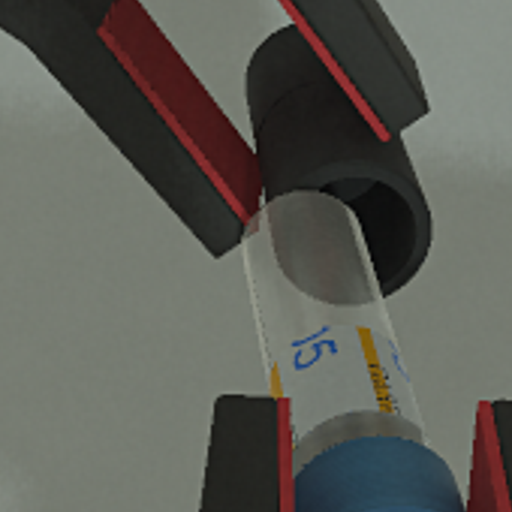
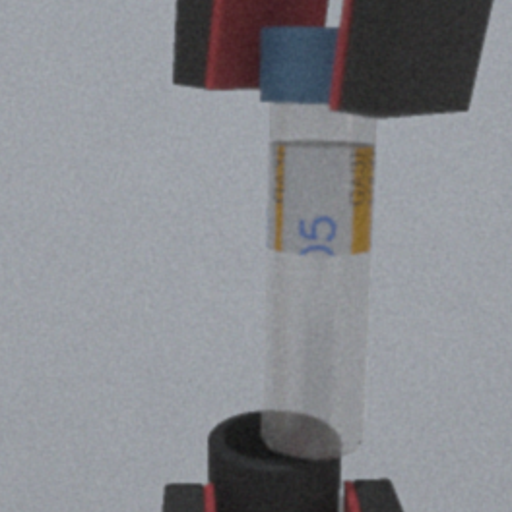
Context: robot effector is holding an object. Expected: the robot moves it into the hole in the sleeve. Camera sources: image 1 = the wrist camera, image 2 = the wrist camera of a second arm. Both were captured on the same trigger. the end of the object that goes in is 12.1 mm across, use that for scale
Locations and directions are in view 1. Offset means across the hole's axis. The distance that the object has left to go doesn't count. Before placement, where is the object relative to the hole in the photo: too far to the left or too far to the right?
It's too far to the left.
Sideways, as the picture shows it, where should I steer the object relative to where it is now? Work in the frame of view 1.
Further right
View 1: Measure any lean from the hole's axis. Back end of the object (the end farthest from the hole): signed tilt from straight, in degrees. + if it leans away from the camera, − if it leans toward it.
6.9°
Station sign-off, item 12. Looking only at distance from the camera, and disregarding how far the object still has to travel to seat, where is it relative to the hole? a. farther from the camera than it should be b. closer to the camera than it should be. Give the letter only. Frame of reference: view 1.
b
